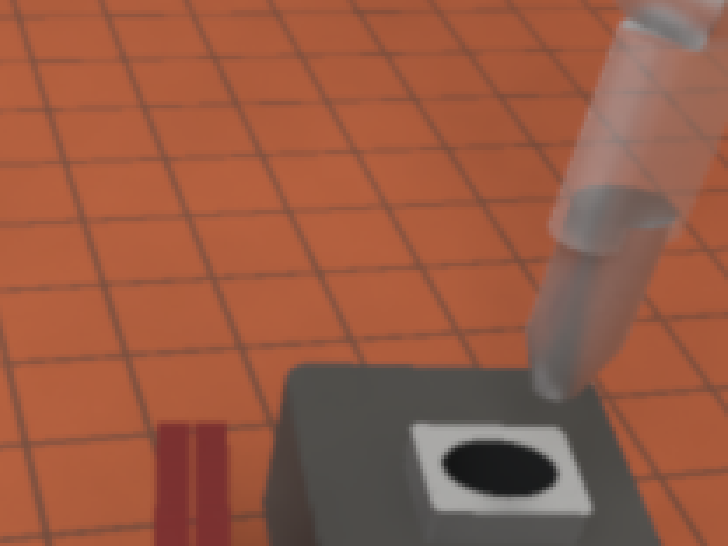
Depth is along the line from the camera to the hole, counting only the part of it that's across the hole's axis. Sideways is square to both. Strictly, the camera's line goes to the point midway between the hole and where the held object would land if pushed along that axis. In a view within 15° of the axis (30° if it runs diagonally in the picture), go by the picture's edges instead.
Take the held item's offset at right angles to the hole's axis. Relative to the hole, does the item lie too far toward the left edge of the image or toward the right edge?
It lies too far toward the right edge.
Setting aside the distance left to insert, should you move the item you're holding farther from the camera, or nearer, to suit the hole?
Nearer
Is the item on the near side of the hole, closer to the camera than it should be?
No
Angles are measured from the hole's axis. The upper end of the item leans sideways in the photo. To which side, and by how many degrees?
Right, 2°
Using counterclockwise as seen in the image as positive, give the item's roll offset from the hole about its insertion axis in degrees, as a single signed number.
31
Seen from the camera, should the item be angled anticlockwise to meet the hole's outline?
No
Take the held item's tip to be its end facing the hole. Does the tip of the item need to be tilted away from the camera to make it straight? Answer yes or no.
yes
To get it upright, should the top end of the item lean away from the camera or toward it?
toward
